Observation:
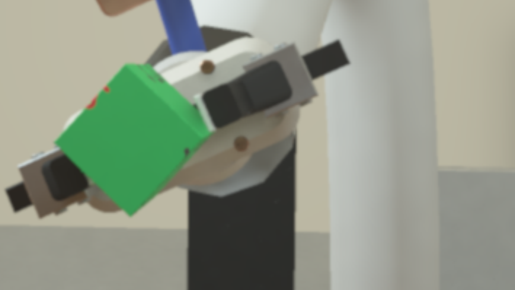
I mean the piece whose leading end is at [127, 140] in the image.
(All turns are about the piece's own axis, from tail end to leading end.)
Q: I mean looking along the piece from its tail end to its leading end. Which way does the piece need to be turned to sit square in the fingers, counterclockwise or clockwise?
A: Counterclockwise

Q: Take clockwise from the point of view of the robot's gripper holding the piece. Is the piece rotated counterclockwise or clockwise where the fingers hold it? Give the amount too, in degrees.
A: Clockwise, 23 degrees

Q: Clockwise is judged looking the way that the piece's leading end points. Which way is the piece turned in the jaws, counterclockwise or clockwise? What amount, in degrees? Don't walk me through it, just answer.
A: Clockwise, 23 degrees
